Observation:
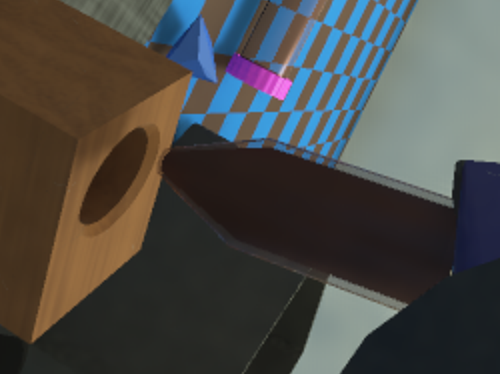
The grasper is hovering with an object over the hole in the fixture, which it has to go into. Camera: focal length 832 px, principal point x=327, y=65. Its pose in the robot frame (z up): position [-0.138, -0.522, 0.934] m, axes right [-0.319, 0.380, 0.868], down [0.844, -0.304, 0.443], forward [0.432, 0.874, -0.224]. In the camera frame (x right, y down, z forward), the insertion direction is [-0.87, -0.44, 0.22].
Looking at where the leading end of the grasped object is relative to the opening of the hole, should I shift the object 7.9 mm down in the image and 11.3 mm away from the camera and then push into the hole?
No. Swing the object's tail end 8.8° down in the image and 7.1° away from the camera, pivoting on its leading end. Then make that move, and slide it straight in.
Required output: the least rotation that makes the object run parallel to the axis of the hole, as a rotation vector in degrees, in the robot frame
[0, 11, 0]
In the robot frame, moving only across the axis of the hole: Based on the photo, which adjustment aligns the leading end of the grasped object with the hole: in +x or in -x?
+x
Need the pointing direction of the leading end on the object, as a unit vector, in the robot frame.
[0.20, 0.00, -0.98]
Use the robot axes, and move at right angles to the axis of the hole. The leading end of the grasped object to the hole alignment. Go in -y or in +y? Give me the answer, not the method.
+y
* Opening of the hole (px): x=121, y=180
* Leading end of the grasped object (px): x=164, y=161
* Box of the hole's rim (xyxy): [85, 131, 154, 229]
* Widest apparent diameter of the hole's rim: 113 px
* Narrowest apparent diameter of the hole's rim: 40 px
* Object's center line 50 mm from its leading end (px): x=388, y=240
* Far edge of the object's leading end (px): x=169, y=164
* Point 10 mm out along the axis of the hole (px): x=158, y=201
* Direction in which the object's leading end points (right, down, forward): [-0.91, -0.27, 0.30]
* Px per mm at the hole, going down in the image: 4.6
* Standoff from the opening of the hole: 10.4 mm
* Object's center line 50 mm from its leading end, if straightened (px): x=375, y=281
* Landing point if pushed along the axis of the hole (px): x=123, y=138
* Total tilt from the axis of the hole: 11.3°
